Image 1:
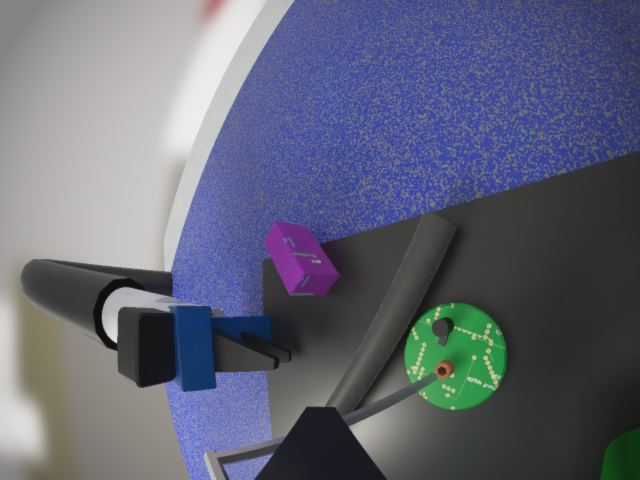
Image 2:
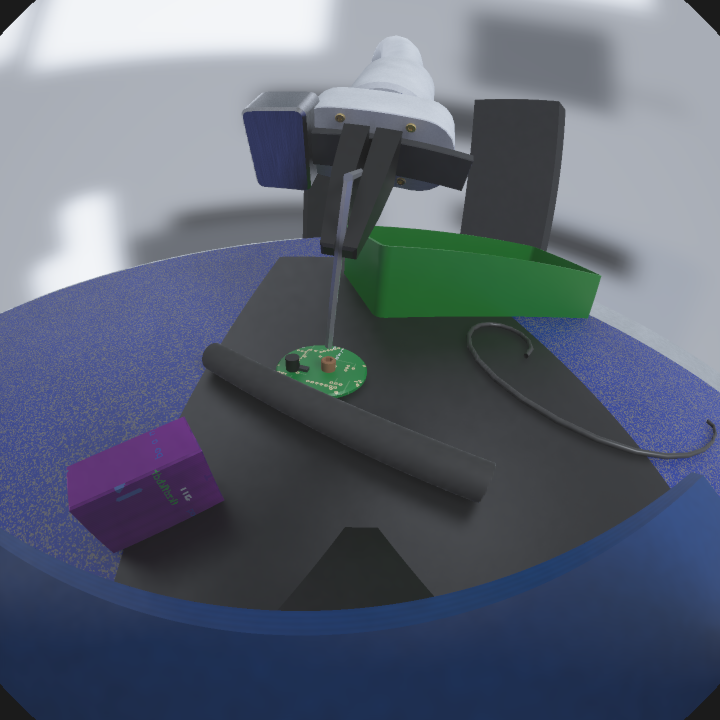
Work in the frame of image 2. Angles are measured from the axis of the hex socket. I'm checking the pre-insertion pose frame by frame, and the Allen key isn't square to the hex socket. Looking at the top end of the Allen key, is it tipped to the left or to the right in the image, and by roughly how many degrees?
To the right, about 4°
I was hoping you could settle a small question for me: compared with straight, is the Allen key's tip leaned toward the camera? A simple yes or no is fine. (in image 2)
No
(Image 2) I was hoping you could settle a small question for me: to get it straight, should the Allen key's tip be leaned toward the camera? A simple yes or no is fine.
Yes
